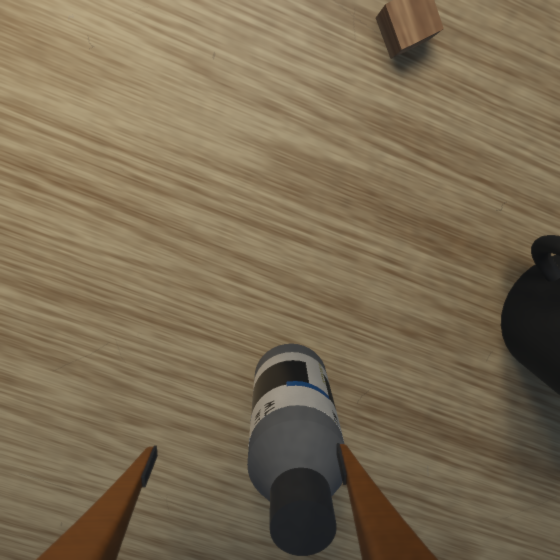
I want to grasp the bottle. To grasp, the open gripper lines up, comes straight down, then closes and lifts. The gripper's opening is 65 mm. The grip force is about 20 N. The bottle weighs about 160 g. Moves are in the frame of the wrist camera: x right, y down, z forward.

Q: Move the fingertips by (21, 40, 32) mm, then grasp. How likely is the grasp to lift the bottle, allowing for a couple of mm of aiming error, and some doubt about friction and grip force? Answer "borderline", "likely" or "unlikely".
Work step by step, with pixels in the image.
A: Open fingertips: (226, 514) and (375, 512)
Their height above the table: 130 mm
Way in: clear.
The fingers overlap it by 8 mm from their tips.
Width at the pads: 27 mm
Once gripped, the pads press on it head-on.
Weight: about 160 g
Center of mass: (294, 423), 1 mm horizontally from the middle of where it's gripped
The pads can hold that.
Answer: likely

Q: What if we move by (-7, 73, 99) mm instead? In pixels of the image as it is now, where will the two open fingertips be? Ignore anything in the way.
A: (190, 512) and (302, 510)

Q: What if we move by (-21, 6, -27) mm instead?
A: (63, 504) and (277, 500)

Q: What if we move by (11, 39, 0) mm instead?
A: (188, 558) and (367, 555)

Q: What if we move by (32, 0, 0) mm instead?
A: (244, 450) and (423, 448)

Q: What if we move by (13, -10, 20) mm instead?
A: (203, 406) and (363, 404)

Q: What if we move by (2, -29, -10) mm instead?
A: (156, 375) and (345, 373)

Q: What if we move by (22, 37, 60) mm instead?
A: (235, 481) and (366, 479)

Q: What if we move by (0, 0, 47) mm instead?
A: (185, 413) and (324, 411)
